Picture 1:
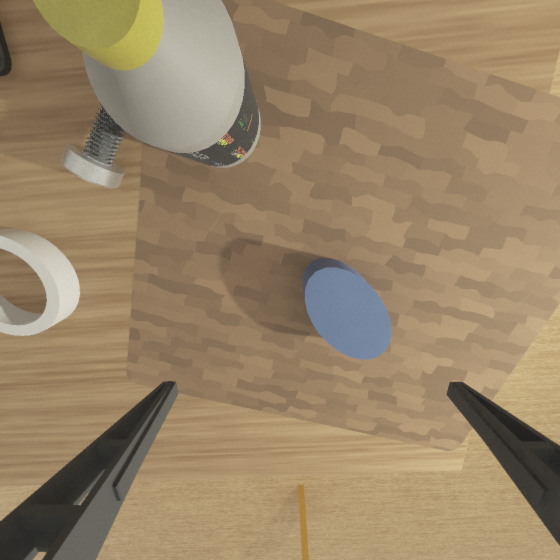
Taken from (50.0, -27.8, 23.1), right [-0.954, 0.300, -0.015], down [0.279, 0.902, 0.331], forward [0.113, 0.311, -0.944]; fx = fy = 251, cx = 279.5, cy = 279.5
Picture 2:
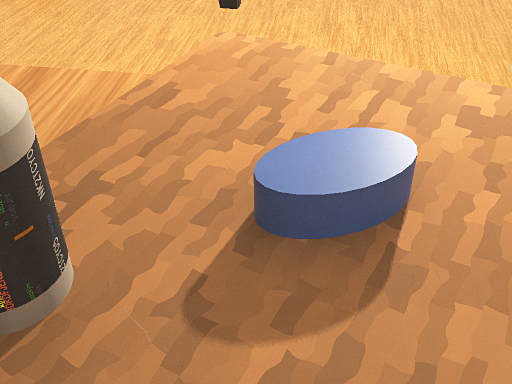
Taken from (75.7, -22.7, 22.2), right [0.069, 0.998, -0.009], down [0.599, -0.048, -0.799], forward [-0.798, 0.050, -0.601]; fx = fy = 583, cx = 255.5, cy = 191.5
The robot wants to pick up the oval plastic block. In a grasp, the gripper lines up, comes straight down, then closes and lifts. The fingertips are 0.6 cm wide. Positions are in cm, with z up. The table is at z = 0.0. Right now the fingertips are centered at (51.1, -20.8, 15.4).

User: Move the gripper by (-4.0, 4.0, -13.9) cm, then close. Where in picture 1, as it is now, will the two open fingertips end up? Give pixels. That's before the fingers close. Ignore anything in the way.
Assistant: (292, 301) and (403, 301)

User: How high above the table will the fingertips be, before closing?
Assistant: 1.5 cm

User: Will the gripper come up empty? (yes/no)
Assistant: no
